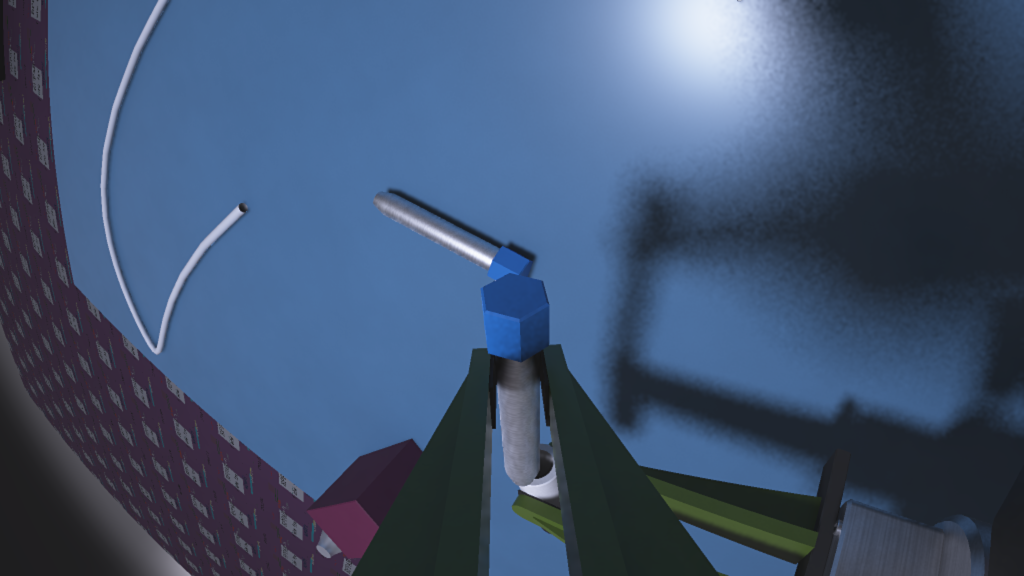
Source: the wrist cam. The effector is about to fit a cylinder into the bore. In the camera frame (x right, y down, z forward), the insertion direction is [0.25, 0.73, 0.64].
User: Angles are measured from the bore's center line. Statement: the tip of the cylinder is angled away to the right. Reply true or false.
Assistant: false
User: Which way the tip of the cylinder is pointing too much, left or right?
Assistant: It points too much to the left.
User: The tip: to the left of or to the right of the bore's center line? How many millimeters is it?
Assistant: Left, 5.5 mm
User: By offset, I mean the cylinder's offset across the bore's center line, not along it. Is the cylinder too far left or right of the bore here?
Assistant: left
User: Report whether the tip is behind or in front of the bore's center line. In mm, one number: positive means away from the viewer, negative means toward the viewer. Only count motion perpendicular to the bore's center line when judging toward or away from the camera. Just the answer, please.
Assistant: -3.4
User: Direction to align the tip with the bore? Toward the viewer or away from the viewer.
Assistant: Away
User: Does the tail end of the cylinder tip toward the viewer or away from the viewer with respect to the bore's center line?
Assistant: Toward
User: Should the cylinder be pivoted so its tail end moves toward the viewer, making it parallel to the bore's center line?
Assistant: No
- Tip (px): [522, 476]
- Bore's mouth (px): [536, 464]
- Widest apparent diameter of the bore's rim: 35 px
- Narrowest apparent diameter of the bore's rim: 29 px
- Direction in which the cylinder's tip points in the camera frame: [0.04, 0.75, 0.66]
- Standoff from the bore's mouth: 1.9 mm
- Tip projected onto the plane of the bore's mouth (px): [524, 479]
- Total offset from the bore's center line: 6.5 mm
